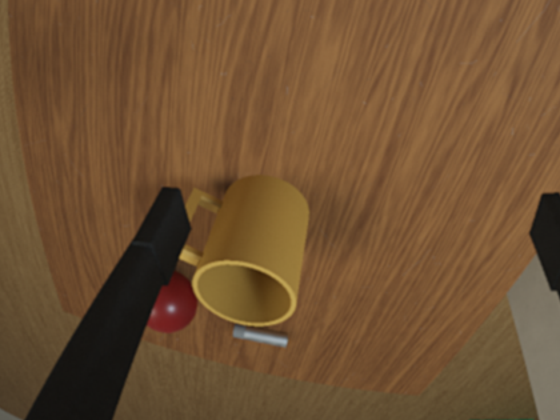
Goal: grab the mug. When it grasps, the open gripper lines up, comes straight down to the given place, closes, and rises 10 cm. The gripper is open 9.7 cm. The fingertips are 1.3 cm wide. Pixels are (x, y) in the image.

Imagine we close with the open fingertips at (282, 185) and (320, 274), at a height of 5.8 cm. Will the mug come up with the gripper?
No.
